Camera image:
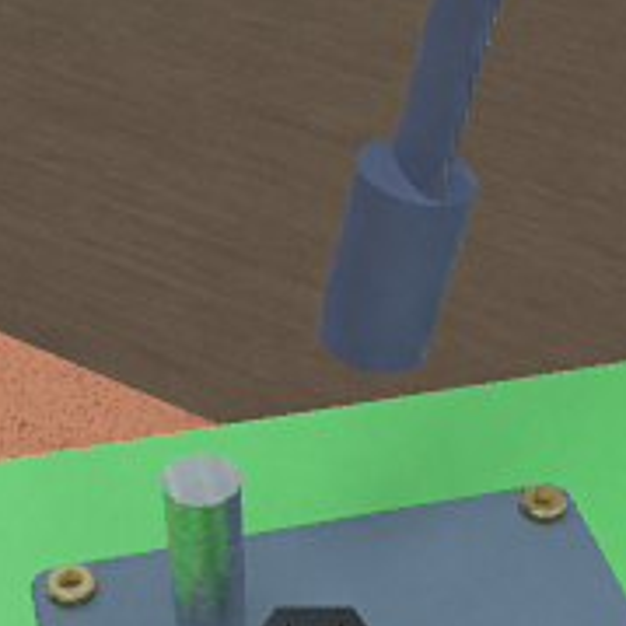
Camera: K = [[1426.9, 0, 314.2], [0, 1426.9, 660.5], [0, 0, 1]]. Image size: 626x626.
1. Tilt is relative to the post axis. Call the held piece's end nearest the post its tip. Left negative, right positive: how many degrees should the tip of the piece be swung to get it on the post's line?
10.8°
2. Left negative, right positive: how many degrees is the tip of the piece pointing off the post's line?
-10.8°
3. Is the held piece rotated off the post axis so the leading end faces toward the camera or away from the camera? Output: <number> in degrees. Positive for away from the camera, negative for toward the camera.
-1.0
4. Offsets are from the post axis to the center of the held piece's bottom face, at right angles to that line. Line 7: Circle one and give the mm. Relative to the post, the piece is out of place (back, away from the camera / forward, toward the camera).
Back, away from the camera, 15.1 mm
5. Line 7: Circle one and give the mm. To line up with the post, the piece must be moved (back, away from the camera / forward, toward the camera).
Forward, toward the camera, 15.1 mm
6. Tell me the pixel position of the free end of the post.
x=201, y=479
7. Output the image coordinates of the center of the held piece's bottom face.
x=371, y=339
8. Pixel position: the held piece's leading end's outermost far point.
x=368, y=307
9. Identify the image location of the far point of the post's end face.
x=202, y=453
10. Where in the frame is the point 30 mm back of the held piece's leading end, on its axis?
x=438, y=95
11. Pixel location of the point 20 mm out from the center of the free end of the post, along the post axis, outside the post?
x=191, y=332
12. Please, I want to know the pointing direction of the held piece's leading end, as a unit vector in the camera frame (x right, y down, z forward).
[-0.20, 0.66, 0.73]
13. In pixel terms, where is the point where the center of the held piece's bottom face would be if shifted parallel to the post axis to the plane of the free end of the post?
x=368, y=394
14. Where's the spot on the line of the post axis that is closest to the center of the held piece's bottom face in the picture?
x=197, y=423
